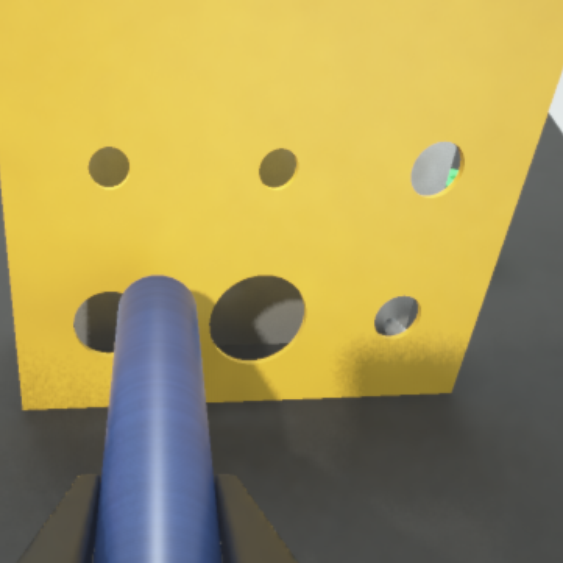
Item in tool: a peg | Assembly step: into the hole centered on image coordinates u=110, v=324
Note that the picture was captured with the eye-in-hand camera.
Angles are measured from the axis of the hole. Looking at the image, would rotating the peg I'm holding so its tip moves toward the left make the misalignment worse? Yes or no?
No

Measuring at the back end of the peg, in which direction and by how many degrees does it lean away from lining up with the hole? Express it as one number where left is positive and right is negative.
+7.4°

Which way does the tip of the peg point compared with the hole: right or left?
Right

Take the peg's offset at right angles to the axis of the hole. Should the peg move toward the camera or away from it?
away

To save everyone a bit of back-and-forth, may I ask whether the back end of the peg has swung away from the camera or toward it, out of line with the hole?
Away

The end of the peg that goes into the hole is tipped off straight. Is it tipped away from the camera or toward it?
toward

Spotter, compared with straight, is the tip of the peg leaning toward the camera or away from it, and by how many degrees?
Toward the camera, 1.8°

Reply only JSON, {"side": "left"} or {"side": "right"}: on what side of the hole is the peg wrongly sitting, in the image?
{"side": "right"}
